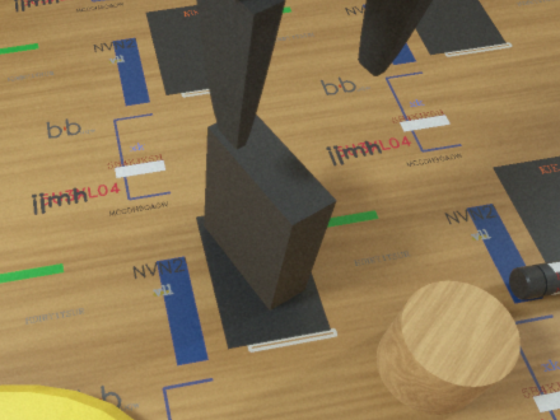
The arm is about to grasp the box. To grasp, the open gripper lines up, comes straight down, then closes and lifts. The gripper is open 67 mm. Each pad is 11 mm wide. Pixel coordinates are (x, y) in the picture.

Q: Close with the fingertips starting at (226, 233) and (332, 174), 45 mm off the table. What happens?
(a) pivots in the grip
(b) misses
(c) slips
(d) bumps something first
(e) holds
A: e
